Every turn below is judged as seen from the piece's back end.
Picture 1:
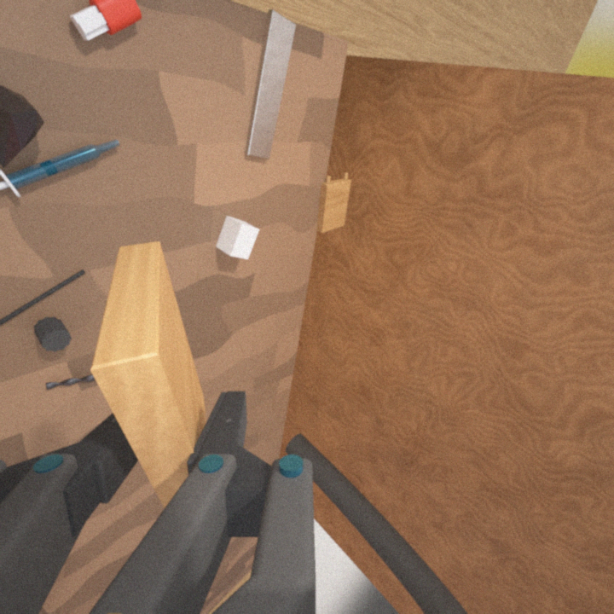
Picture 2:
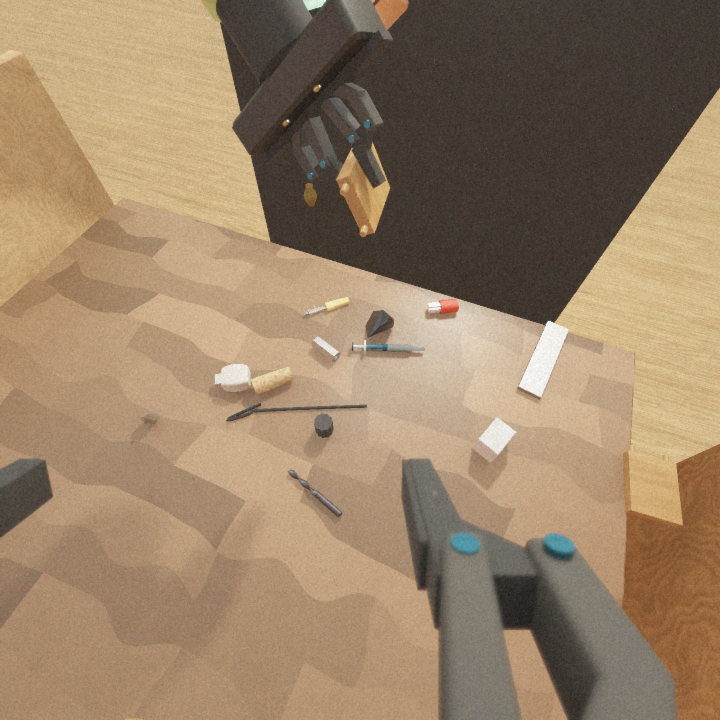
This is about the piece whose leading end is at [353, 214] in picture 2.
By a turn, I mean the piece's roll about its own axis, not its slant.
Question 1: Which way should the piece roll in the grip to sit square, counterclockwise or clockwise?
clockwise
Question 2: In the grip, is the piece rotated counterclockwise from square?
yes
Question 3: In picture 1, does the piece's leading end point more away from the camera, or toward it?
away
